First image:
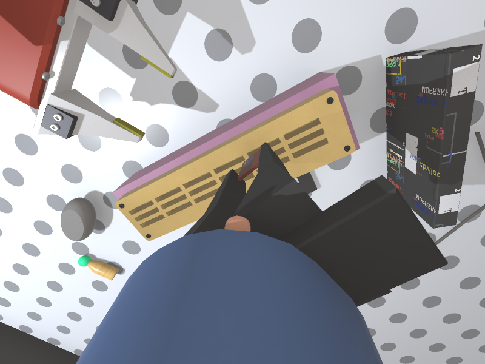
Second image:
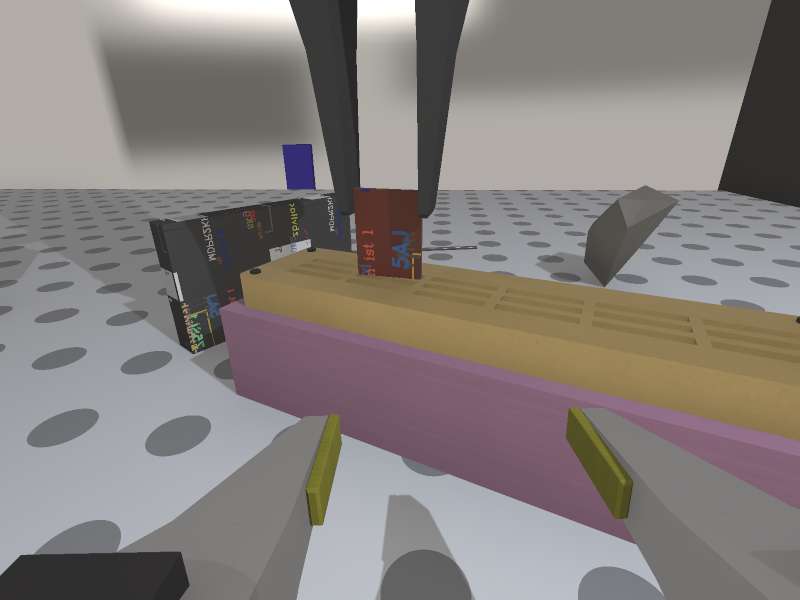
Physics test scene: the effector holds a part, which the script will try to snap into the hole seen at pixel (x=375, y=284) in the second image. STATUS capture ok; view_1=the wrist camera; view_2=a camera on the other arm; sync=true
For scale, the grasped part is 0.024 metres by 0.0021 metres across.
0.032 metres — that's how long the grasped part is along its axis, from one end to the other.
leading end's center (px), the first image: (256, 153)
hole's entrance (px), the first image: (263, 147)
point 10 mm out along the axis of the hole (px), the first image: (264, 152)
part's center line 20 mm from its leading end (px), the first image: (254, 162)
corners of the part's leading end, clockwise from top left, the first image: (243, 162), (268, 142), (270, 144), (244, 164)
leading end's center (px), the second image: (389, 276)
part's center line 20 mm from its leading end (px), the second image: (388, 223)
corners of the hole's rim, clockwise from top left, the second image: (344, 281), (350, 278), (409, 288), (403, 292)
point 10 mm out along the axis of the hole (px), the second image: (374, 260)
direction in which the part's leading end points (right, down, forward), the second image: [0.01, 0.89, 0.45]
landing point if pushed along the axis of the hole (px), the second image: (390, 287)
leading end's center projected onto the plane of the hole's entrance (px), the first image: (256, 151)

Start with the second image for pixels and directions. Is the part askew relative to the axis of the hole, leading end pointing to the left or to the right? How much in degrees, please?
0 degrees

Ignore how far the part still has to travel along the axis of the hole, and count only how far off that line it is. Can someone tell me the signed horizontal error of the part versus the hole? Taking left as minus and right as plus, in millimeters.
+5.4 mm

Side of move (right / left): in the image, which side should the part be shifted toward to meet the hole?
Left

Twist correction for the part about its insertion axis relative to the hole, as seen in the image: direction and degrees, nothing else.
clockwise 13°

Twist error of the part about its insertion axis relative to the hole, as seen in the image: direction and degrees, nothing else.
counterclockwise 13°

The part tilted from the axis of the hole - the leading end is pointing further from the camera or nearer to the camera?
further

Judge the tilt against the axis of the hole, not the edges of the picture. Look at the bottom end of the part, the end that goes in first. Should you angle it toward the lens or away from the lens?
toward

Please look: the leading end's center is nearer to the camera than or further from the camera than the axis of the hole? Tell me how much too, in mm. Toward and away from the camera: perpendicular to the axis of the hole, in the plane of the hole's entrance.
3.1 mm nearer

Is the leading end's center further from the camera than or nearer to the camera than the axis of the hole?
nearer

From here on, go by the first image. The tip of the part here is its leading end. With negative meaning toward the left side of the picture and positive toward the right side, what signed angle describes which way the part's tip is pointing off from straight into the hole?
+3°

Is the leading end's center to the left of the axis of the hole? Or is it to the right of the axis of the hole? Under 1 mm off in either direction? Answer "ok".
left
